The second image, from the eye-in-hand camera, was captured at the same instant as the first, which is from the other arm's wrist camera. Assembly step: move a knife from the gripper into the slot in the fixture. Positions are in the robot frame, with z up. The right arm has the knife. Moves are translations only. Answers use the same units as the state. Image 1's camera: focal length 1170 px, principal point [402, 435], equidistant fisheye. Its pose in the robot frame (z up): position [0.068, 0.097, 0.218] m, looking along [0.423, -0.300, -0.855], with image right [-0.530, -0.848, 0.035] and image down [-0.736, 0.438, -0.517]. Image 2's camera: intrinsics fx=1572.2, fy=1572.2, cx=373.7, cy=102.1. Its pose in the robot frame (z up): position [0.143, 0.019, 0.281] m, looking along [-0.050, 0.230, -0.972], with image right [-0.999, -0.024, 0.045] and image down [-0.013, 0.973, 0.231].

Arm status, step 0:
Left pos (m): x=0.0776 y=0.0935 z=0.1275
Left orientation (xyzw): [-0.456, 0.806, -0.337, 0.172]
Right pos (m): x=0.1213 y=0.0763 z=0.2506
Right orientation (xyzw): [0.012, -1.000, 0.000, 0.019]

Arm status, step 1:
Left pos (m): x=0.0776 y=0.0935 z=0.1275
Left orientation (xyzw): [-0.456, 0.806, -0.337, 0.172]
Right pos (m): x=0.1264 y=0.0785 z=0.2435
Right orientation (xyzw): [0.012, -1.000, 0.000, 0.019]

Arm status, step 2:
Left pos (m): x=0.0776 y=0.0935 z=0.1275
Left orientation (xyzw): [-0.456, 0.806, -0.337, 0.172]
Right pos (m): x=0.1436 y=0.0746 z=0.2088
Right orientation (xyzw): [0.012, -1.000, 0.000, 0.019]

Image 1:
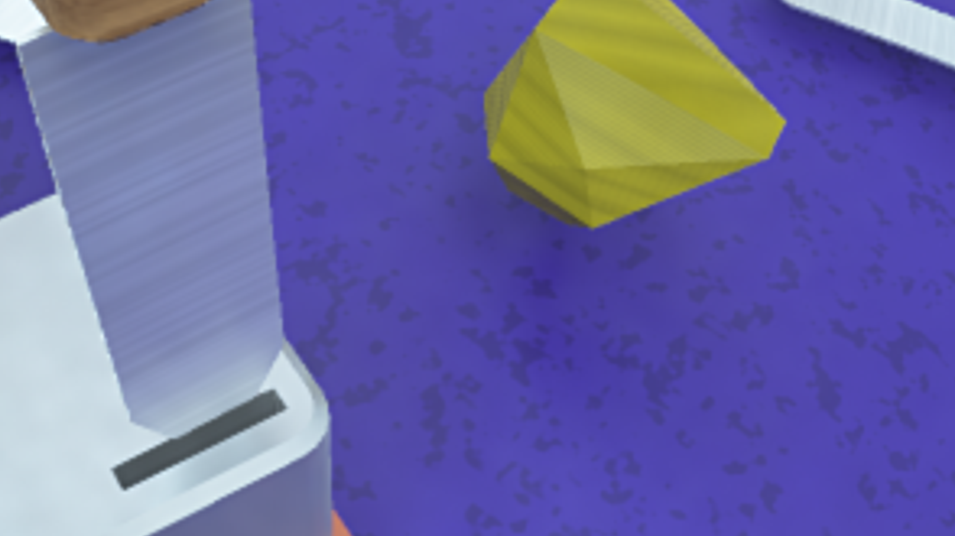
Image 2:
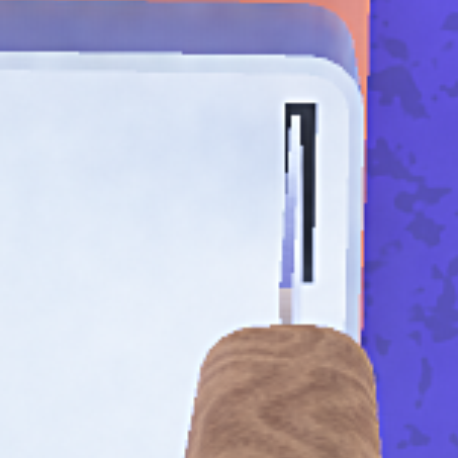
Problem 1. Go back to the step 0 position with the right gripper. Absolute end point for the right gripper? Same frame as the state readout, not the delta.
x=0.1213 y=0.0763 z=0.2506
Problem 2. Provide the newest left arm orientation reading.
[-0.456, 0.806, -0.337, 0.172]
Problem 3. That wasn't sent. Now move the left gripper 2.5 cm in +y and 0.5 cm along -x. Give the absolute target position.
x=0.0726 y=0.1185 z=0.1275
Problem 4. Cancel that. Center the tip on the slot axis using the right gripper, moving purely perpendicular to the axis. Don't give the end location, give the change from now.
x=-0.0003 y=0.0026 z=0.0000
